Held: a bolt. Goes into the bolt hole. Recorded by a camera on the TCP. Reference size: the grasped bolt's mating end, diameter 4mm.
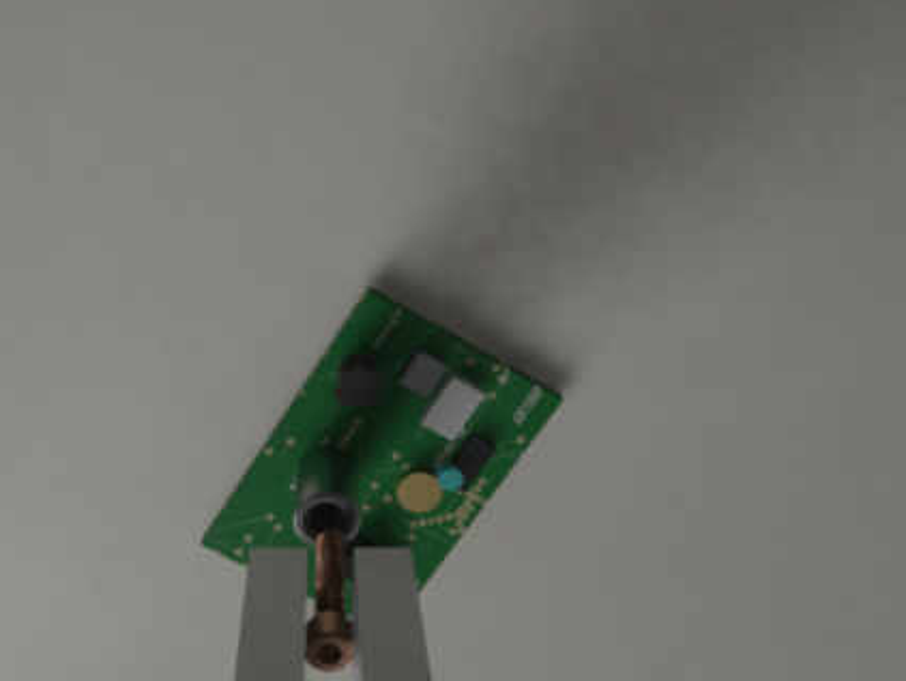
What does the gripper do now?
Tilt the bolt's back end 2 degrees towards the camera, pivoting on its tip. Move the bolt 0.6 mm left and 2.7 mm towards the camera. Then push it straight in.
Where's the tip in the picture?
[331, 540]
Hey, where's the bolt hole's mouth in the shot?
[327, 522]
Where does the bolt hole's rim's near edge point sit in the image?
[326, 506]
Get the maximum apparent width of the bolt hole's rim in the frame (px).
37
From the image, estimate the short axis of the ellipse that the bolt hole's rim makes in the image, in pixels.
32
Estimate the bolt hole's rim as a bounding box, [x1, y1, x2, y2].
[308, 506, 345, 538]
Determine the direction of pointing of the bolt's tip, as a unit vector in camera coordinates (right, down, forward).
[-0.01, -0.29, 0.96]
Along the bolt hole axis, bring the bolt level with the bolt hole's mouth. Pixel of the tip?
[331, 538]
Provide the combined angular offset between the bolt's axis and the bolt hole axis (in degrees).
2
